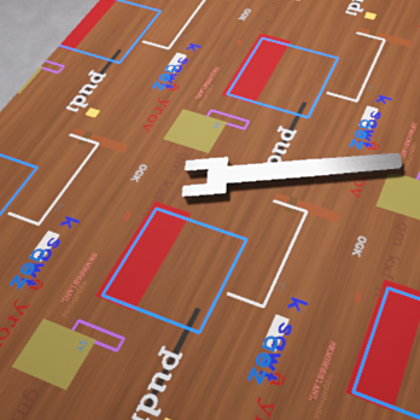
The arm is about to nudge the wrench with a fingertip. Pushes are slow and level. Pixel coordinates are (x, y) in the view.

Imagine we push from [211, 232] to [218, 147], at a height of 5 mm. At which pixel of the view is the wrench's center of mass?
[284, 172]

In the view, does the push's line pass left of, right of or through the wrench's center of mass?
Left of it

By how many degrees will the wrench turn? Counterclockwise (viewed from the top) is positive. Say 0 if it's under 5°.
-31
